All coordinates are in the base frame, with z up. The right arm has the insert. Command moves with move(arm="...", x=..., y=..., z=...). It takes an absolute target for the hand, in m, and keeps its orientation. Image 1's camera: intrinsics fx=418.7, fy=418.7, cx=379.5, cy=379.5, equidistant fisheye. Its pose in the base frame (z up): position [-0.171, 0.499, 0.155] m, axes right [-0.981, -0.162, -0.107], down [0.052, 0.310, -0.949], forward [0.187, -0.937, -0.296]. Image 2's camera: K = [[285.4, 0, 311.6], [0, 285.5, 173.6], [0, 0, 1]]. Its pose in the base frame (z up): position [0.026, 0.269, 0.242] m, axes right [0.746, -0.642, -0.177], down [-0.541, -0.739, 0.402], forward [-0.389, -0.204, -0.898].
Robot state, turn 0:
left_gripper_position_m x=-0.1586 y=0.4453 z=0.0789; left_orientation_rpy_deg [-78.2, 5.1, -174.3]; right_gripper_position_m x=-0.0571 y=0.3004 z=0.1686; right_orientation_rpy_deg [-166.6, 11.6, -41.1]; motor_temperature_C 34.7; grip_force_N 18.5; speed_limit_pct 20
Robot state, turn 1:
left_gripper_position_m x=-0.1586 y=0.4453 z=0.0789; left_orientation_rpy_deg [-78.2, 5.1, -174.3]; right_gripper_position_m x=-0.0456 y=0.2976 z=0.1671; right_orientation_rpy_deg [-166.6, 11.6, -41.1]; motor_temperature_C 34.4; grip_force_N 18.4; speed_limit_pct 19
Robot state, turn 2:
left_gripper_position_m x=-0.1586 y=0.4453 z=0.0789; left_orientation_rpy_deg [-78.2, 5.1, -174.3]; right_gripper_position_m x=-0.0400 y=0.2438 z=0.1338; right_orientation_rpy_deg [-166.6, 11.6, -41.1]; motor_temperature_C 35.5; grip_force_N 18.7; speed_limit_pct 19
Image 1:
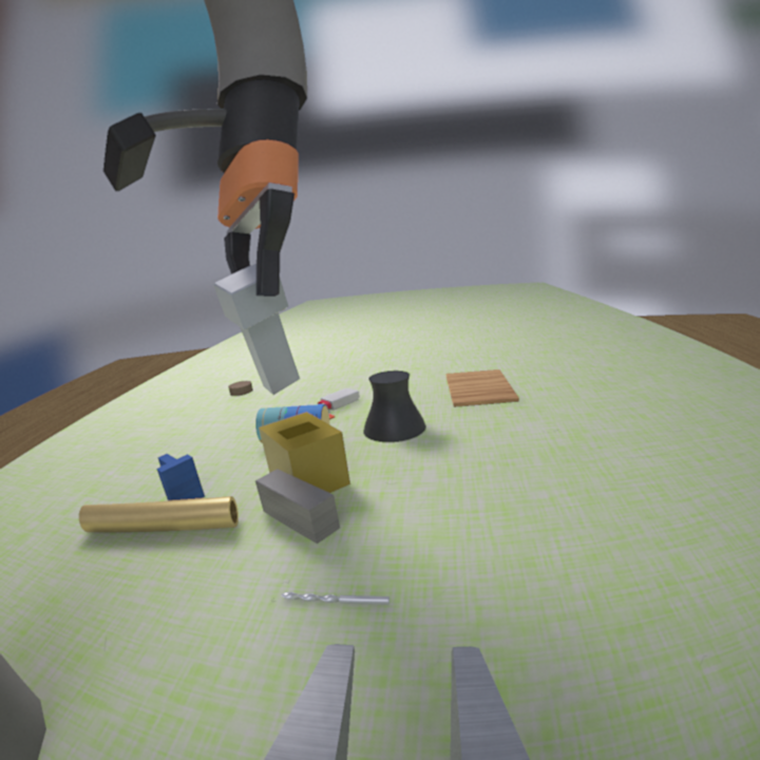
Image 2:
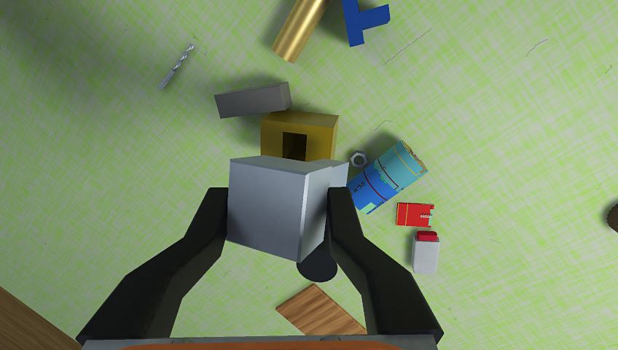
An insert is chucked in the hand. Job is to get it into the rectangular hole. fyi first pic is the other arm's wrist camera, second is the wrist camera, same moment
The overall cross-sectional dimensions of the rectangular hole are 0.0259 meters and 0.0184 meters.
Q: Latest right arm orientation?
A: [-166.6, 11.6, -41.1]
